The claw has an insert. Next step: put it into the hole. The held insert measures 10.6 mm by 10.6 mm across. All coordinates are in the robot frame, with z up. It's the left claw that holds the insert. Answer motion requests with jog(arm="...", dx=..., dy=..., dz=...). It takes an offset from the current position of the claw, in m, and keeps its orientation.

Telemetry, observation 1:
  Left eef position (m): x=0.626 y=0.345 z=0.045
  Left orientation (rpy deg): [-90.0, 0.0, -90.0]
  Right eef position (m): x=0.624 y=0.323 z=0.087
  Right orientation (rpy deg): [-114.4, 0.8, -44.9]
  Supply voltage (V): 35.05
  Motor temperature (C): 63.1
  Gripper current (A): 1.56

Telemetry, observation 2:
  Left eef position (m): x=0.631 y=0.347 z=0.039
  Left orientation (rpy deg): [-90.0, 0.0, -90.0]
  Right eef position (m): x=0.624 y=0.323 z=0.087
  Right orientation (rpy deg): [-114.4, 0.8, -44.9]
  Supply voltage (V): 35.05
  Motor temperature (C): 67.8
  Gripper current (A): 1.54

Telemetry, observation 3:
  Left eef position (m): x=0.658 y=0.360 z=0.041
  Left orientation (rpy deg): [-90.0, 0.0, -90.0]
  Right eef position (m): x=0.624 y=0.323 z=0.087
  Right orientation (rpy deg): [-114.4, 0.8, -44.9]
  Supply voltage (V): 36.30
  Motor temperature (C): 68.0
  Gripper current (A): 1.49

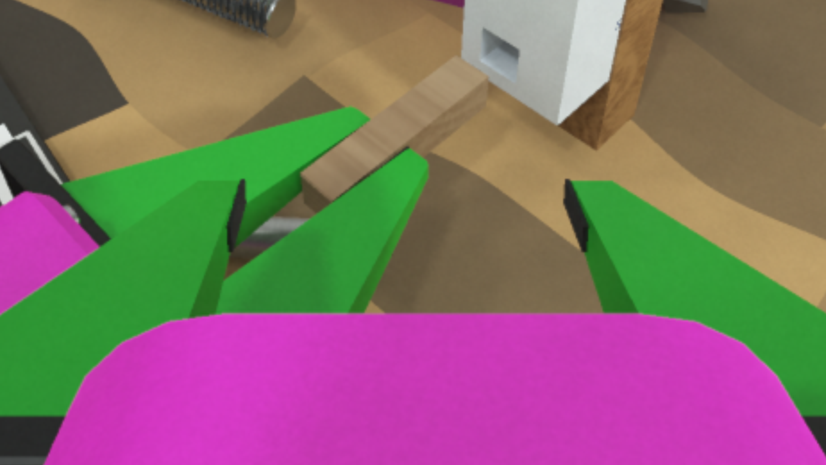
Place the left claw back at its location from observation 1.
jog(arm="left", dx=-0.032, dy=-0.015, dz=0.004)
